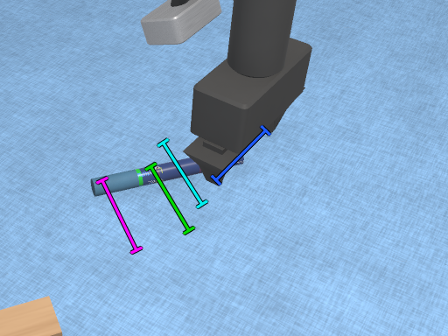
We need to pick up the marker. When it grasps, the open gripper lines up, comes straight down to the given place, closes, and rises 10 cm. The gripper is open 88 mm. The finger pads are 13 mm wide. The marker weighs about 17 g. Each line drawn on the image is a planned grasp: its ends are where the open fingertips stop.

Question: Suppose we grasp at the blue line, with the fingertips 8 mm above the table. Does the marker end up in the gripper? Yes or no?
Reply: No
